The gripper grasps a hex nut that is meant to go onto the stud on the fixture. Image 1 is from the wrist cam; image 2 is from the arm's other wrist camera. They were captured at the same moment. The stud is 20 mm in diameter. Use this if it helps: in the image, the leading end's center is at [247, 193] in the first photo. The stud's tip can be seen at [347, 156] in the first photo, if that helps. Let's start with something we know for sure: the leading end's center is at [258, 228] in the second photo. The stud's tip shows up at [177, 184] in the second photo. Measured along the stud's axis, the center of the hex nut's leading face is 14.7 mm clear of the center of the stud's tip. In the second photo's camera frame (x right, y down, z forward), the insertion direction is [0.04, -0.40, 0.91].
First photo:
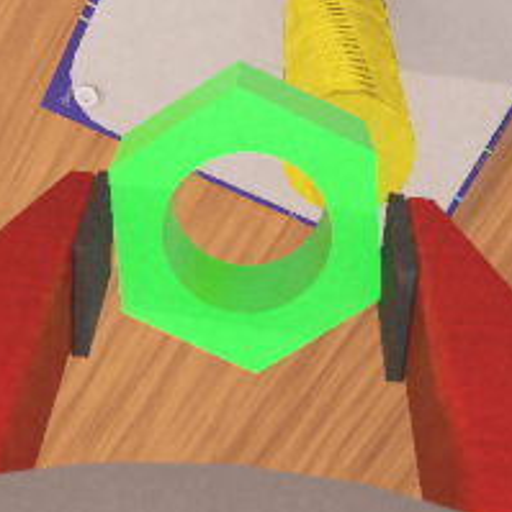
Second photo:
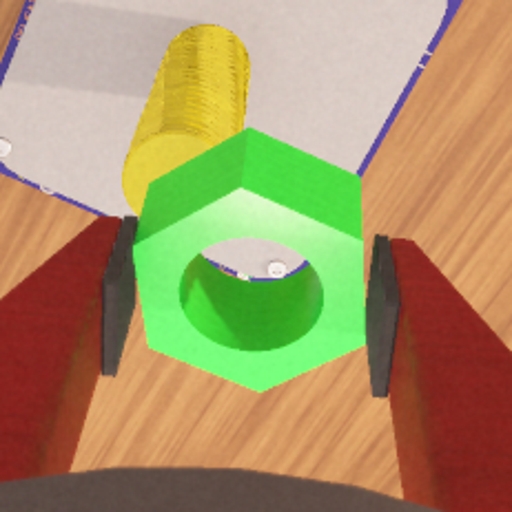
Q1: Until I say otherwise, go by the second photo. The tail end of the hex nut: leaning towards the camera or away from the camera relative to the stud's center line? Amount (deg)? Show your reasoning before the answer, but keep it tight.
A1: If it were straight, the hex nut would be seen about 26° from end-on
It's seen about 35° from end-on
Its tail end leans 35 - 26 = 9° away from the camera, so its leading end points towards the camera
Answer: Away, 9°
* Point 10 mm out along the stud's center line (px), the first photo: [350, 186]
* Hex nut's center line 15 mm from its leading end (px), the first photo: [246, 229]
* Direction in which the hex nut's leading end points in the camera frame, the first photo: [0.02, -0.25, 0.97]
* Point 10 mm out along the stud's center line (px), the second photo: [171, 208]
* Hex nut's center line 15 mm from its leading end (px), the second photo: [252, 288]
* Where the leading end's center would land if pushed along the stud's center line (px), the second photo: [260, 190]
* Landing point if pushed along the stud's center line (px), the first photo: [251, 148]
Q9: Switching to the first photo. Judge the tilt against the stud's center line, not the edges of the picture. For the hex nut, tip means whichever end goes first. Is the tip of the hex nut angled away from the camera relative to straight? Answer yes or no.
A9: yes
